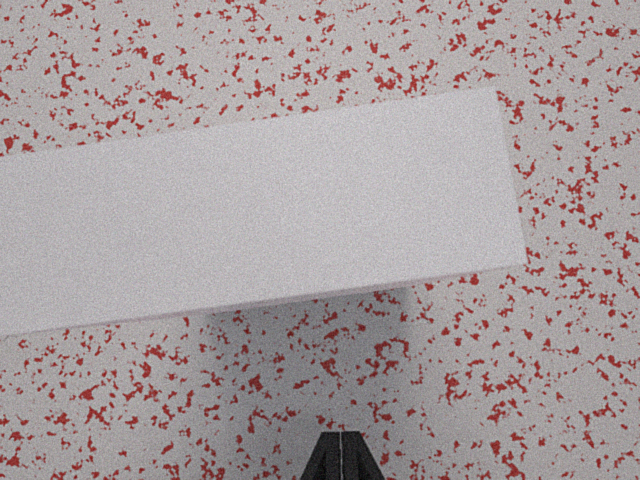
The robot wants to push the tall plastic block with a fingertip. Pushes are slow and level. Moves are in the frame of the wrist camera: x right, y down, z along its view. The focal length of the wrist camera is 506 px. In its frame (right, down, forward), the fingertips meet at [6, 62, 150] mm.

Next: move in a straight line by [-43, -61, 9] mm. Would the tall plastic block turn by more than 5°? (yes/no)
yes

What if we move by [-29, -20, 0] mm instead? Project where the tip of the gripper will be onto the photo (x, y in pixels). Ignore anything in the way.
[244, 382]

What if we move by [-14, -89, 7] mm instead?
[295, 150]
